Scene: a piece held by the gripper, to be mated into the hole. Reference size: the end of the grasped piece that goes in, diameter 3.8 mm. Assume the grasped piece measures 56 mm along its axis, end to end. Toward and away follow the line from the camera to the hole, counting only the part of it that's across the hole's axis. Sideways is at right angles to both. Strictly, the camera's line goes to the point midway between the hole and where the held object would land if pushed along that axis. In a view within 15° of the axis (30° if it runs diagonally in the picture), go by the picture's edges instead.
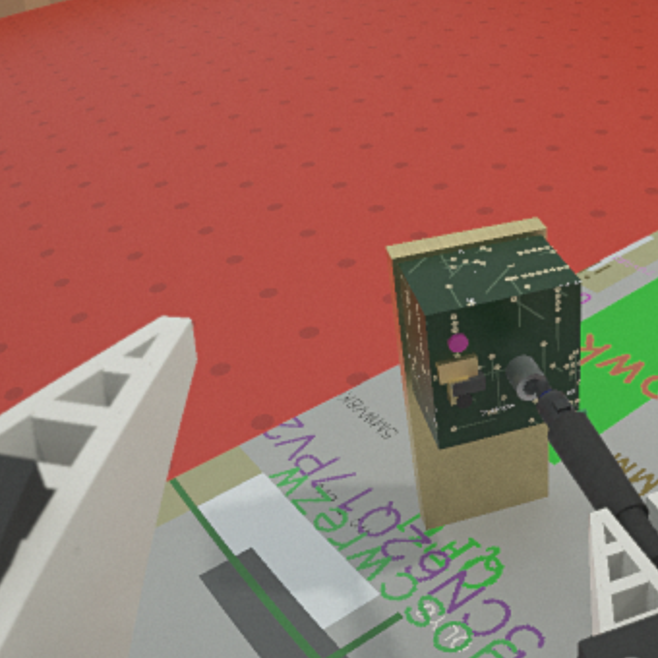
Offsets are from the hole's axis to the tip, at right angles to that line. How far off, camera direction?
1.0 mm too far from the camera.
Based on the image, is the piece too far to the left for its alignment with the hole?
No
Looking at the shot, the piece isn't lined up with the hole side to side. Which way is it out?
Right
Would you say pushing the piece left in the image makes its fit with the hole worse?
No
